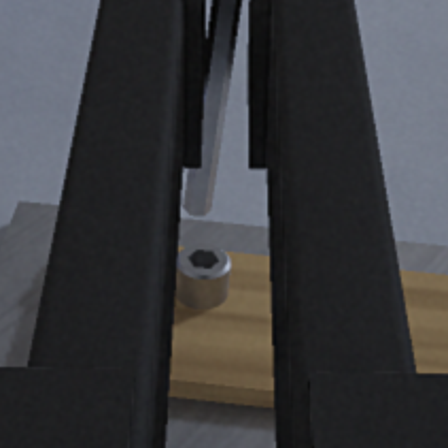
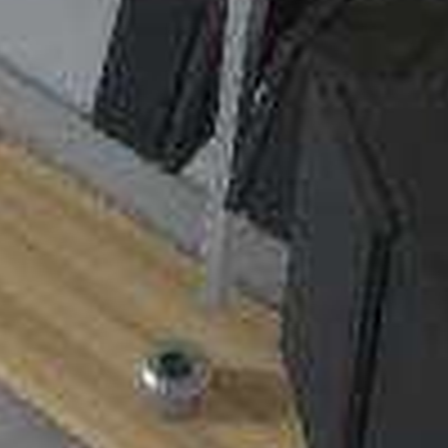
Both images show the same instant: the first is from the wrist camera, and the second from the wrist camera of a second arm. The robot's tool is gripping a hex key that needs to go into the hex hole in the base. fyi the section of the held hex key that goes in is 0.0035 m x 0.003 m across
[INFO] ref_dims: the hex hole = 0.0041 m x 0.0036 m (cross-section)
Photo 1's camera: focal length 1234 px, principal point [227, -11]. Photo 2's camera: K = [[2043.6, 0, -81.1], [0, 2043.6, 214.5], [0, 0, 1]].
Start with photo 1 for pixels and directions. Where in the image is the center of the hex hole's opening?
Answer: [203, 259]
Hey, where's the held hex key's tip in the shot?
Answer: [196, 210]
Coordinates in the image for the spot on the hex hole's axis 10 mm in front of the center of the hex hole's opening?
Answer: [208, 193]
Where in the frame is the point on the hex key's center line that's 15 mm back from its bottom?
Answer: [212, 101]
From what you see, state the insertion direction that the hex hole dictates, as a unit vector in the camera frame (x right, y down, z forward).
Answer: [-0.07, 0.90, 0.44]
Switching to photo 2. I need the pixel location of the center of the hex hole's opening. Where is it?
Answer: [176, 364]
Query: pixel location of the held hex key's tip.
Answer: [215, 297]
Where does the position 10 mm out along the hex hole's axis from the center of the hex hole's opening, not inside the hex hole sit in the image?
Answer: [191, 303]
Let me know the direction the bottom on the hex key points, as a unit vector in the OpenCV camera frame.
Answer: [0.05, 0.64, 0.77]
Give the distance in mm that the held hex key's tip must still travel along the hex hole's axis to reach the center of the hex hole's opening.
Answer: 9.4 mm
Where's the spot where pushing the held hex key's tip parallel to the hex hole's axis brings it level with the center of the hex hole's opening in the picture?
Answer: [201, 354]
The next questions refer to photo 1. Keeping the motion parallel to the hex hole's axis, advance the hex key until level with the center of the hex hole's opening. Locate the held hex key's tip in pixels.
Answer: [192, 271]
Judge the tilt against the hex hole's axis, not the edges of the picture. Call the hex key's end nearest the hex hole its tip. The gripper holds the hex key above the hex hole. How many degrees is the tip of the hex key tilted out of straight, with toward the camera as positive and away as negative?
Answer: +4°
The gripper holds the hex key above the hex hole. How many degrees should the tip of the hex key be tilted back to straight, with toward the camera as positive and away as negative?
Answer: -4°
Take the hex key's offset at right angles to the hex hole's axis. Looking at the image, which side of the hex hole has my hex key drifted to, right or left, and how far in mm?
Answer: Left, 1.3 mm
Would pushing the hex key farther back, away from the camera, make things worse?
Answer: No
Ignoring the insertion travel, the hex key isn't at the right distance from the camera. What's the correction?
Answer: Move it farther from the camera.
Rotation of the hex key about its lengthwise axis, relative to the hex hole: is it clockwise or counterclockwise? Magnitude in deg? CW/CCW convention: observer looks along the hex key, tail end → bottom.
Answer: Unclear from this view: somewhere between 20 deg clockwise and 9 deg counterclockwise. A closer look or another angle would help.
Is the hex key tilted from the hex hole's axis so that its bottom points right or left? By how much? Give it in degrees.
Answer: 4 deg left
